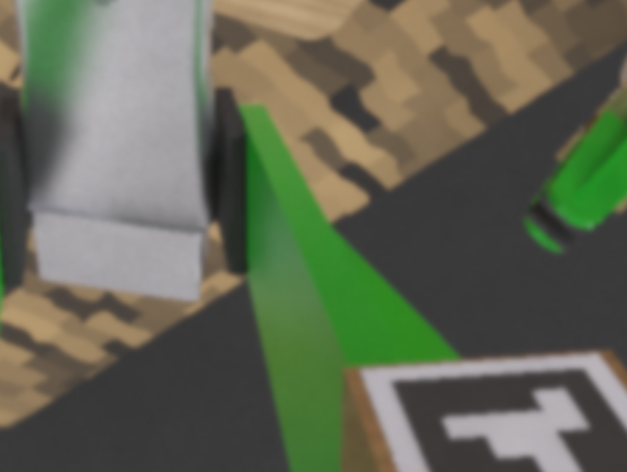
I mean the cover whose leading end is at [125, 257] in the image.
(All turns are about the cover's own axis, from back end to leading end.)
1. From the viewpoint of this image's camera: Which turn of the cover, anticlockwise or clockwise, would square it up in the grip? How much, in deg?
13° anticlockwise
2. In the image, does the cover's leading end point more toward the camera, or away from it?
Away
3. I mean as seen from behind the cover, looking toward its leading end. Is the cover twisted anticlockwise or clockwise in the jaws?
Clockwise
